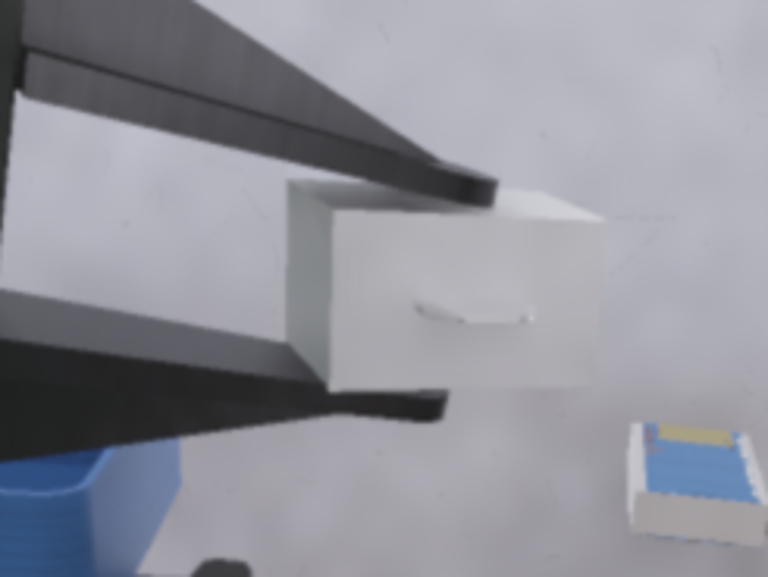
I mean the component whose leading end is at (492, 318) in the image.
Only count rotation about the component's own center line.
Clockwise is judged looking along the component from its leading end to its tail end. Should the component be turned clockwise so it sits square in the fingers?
Yes

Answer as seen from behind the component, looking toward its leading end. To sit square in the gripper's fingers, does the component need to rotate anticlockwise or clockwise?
Anticlockwise

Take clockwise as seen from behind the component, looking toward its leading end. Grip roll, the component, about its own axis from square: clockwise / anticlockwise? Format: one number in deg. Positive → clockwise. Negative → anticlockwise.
+10
